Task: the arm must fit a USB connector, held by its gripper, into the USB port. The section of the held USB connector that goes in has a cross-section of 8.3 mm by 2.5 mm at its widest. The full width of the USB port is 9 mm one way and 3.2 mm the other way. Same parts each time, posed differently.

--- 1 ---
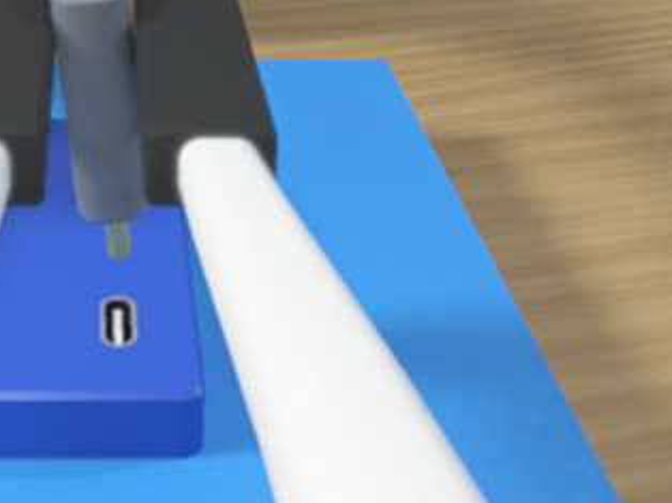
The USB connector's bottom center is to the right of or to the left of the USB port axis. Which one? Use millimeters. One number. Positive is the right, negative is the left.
0.0
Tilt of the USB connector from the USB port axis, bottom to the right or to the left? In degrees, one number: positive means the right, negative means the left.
+6
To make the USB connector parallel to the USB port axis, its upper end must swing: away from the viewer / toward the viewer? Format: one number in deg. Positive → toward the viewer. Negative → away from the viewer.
-9
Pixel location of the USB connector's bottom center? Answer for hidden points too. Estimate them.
(118, 236)
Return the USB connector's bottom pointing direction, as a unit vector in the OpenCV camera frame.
[0.10, 0.87, 0.49]

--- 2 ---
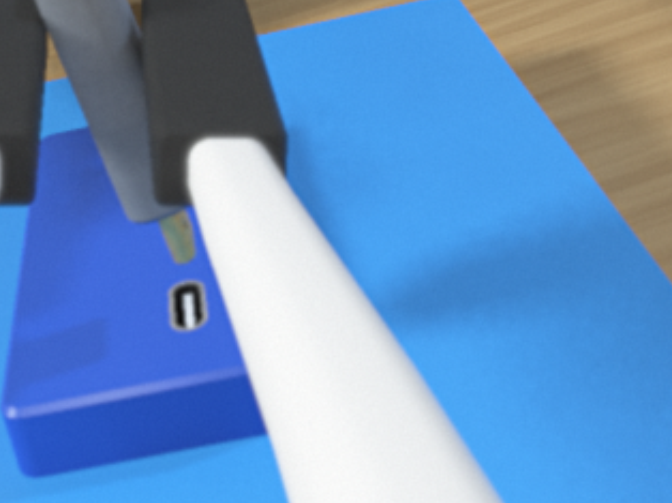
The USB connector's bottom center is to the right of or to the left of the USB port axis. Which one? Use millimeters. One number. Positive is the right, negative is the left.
+1.2
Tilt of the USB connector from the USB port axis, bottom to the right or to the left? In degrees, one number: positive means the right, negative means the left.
+8
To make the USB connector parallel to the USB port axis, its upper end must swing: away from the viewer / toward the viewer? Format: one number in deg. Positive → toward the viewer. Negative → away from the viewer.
+1
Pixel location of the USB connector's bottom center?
(184, 245)
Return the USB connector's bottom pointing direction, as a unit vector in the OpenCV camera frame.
[0.37, 0.88, 0.29]

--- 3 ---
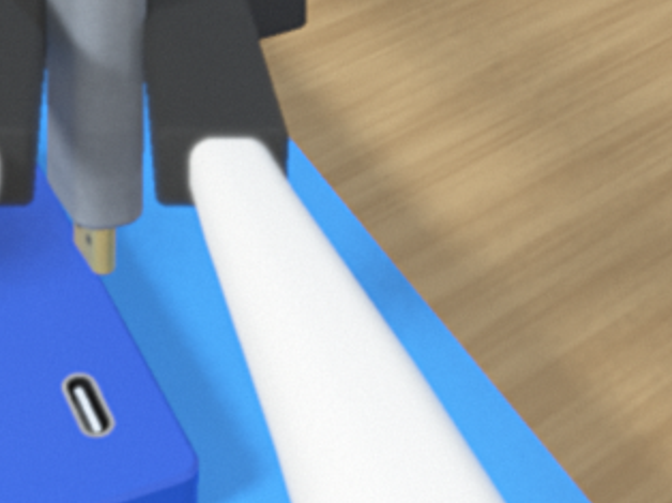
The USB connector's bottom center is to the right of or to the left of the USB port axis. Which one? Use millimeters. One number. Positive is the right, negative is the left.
+1.2
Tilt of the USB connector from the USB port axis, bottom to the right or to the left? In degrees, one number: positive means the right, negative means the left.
-1
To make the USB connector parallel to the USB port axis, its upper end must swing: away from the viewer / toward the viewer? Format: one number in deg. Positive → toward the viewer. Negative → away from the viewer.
+12
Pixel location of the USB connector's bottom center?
(94, 256)
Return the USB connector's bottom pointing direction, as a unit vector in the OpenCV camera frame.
[0.00, 0.94, 0.35]

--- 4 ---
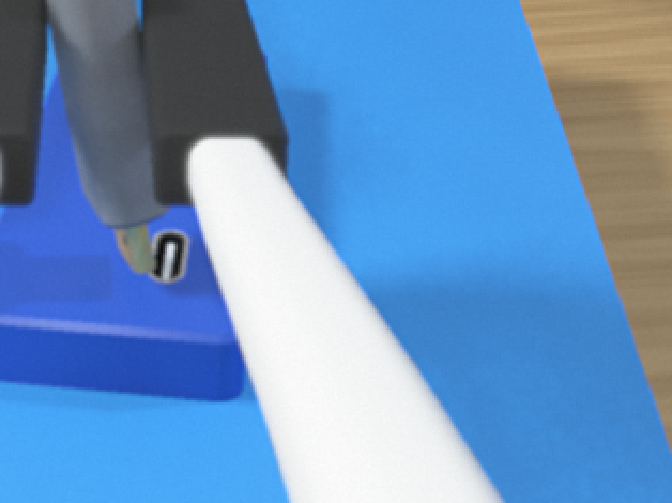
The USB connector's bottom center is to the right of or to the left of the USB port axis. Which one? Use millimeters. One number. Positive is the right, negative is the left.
-3.5
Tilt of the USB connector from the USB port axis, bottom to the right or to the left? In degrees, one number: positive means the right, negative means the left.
+10
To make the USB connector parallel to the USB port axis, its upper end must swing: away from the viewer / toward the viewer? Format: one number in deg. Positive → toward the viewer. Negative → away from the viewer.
+6
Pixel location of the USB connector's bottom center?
(136, 257)
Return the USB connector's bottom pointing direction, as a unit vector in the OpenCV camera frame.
[0.18, 0.94, 0.30]

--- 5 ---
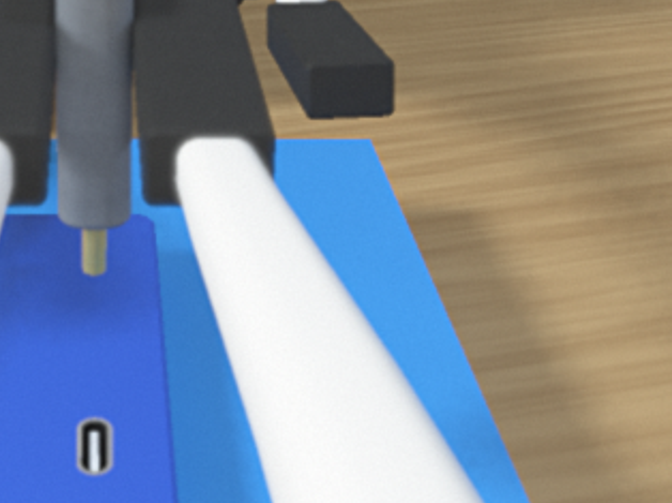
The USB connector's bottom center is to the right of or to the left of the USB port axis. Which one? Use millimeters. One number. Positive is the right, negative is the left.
0.0
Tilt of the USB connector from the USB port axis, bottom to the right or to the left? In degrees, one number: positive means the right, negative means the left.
0
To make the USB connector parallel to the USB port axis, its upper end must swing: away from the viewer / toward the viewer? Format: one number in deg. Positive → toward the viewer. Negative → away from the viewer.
0
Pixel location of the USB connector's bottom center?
(94, 256)
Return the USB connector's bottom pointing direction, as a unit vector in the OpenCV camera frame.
[0.00, 0.94, 0.35]

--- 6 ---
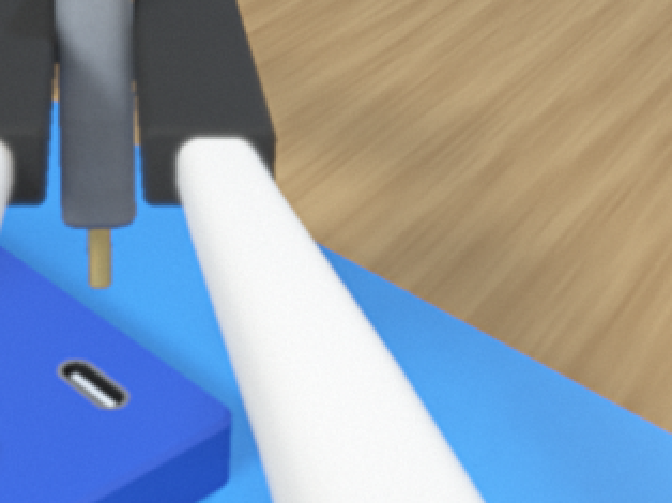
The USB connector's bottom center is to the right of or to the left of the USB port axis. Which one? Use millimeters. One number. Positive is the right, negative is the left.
+0.8
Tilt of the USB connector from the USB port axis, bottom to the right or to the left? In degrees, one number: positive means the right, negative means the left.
+1
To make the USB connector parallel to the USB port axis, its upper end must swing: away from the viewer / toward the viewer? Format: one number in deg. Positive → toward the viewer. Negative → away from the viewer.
+13
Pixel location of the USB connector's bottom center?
(100, 276)
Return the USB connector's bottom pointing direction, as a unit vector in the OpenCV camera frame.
[0.02, 0.99, 0.13]

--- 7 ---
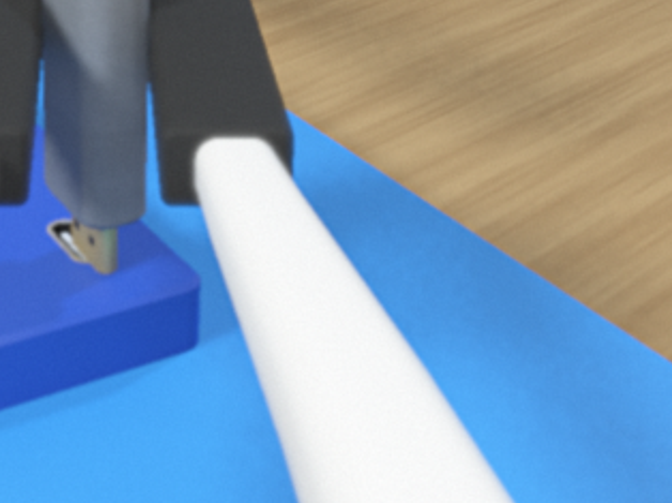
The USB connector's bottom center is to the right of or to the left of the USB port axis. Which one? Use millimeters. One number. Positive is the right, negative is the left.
+2.0
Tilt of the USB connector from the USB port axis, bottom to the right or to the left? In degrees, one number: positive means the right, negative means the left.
0
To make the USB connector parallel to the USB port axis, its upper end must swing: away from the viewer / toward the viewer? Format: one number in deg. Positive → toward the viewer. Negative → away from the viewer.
0
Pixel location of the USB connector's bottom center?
(94, 256)
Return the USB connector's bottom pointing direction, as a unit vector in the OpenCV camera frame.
[0.00, 0.94, 0.35]

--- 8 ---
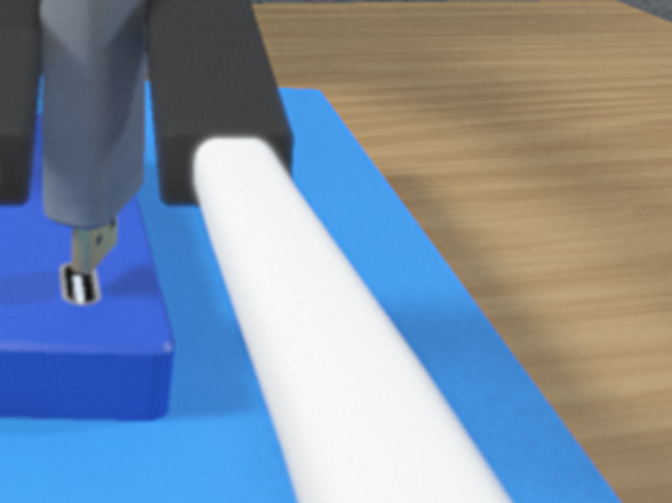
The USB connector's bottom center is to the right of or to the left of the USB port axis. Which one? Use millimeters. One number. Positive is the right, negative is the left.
+1.4
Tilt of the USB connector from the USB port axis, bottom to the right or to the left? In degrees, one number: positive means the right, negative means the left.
+4
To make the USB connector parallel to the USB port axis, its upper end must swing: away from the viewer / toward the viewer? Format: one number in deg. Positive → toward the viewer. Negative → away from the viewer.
-6
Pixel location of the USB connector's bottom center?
(94, 256)
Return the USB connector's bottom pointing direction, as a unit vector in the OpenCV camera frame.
[0.00, 0.94, 0.35]
